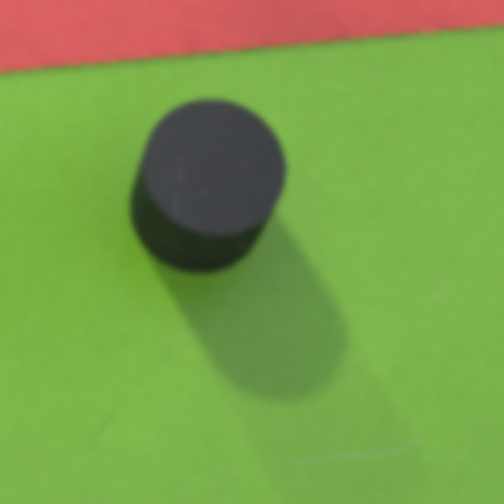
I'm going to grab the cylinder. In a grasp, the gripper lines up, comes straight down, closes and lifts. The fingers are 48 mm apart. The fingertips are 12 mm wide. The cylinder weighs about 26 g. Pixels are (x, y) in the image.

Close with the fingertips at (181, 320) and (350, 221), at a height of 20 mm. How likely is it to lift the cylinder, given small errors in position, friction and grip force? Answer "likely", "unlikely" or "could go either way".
unlikely
